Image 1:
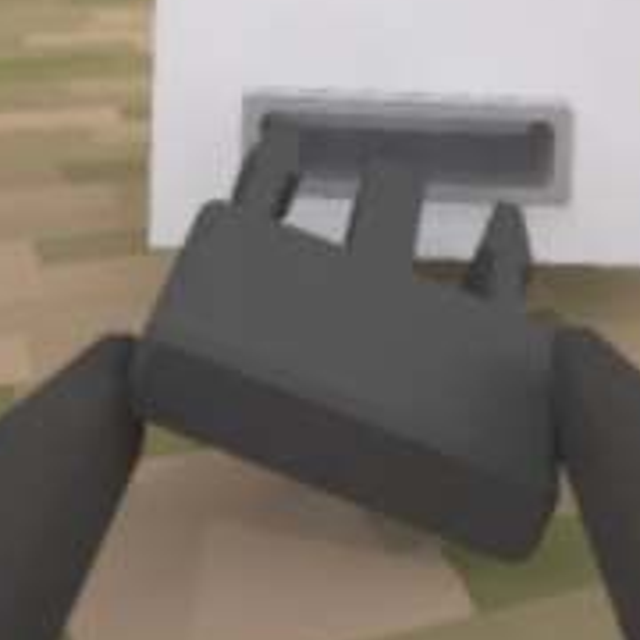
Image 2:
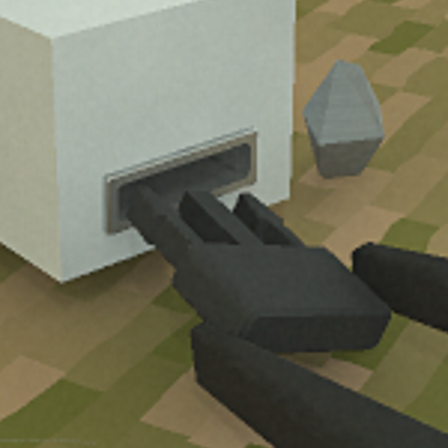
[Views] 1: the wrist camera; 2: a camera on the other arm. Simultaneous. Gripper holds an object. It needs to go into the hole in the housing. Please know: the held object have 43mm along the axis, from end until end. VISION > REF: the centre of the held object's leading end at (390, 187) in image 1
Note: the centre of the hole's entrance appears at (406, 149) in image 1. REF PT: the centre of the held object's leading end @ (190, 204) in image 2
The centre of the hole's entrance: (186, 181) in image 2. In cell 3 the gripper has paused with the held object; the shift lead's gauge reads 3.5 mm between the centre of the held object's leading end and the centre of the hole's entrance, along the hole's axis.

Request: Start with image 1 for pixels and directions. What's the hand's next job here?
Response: Tilt the object's back end 7° right and 10° to the near side, pivoting on its leading end. Turn it 18° counterclockwise, as seen from its back end. Shift the object 2.1 mm right and 3.0 mm to the near side. Then slide it straight in.
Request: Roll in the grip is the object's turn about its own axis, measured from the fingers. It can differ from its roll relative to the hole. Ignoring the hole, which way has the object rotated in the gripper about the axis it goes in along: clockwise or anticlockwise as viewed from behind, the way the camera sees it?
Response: clockwise
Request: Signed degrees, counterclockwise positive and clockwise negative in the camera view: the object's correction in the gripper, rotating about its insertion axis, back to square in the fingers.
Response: 21°
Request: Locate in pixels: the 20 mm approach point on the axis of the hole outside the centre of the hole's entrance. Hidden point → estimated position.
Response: (412, 212)
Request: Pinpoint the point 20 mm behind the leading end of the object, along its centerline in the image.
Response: (369, 291)
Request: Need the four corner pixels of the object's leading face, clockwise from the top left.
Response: (277, 114), (525, 209), (503, 259), (258, 165)
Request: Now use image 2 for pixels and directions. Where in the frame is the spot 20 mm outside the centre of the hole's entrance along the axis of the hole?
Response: (254, 216)
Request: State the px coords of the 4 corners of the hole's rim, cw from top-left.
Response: (117, 186), (250, 141), (250, 177), (117, 223)
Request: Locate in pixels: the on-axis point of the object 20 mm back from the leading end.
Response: (247, 261)
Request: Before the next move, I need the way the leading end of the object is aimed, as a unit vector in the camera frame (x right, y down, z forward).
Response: [-0.43, -0.54, 0.72]
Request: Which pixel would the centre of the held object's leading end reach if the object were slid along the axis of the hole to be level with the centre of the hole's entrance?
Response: (179, 198)
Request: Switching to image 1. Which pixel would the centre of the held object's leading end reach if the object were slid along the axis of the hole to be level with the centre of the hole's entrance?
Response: (390, 176)
